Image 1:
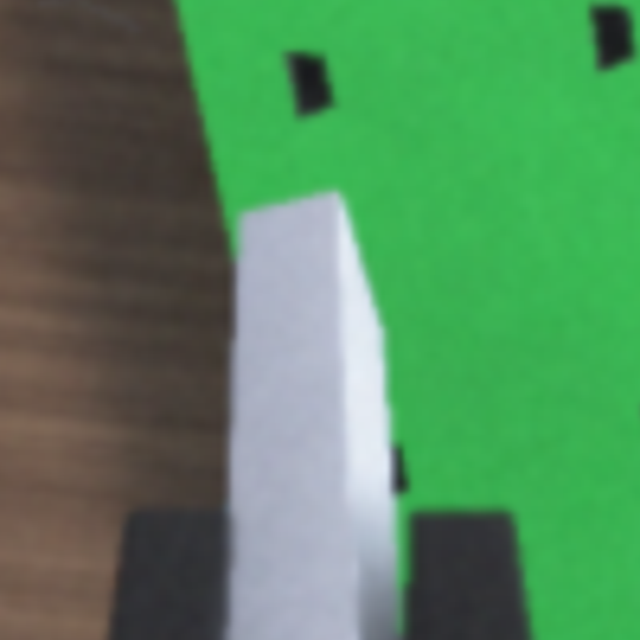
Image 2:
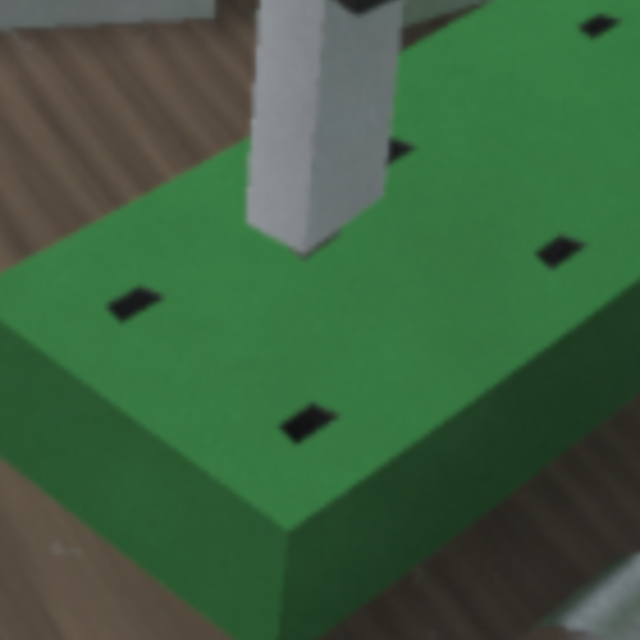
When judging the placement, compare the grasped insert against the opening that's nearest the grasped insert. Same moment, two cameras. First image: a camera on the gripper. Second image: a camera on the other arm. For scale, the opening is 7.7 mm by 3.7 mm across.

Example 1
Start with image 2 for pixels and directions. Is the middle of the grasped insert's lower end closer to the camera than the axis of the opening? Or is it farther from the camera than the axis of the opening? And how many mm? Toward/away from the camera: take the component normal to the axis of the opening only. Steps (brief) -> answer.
Image 2: tip at [312, 244], opening at [306, 422]
Image 1: tip at [310, 237], opening at [310, 83]
Let g be the gap along the axis, d the offset away from image 2's camera, and s the offset to the right in image 2
s ≈ -1.4 mm
In image 2 it looks 20.7 mm out along the axis: 0.74 g + 0.68 d = 20.7
In image 1 it looks -0.3 mm across the axis (right is positive): 0.75 d - 0.66 s = -0.3
Solving: g = 29.5 mm, d = -1.6 mm
=> 1.6 mm closer
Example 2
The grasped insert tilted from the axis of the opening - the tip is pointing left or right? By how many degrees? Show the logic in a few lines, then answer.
Tip at [312, 244]
30 mm back along its center line: [330, 27]
If it were straight, that would be at [330, 27]
The difference has a component of 0.0 px right
At about 9.17 px/mm, that's 0.0 / 9.17 = 0.0 mm
Its rear end leans asin(0.0 / 30) = 0° that way
=> 0 deg
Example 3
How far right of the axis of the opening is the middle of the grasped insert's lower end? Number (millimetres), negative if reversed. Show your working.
Tip at [312, 244], opening at [306, 422]
Gap along the axis ≈ 29.6 mm
Pushed straight in, it lands at [294, 430]
Its miss has a component of 11.2 px left
Scale that way ≈ 8.05 px/mm
Offset = 11.2 / 8.05 = 1.4 mm
=> -1.4
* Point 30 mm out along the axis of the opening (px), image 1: [314, 260]
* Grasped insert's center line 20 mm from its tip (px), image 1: [313, 389]
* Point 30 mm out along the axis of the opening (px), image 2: [325, 233]
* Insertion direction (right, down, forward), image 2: [-0.02, 0.88, 0.48]
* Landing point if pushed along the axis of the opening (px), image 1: [307, 66]
